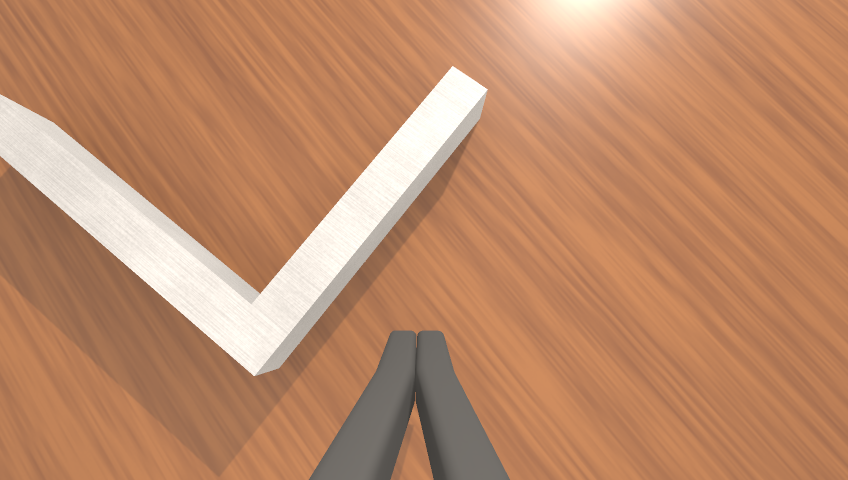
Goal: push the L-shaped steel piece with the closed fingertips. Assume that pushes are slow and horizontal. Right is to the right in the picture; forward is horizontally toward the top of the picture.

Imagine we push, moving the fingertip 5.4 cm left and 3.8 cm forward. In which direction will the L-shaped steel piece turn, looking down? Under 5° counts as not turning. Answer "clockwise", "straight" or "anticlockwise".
straight
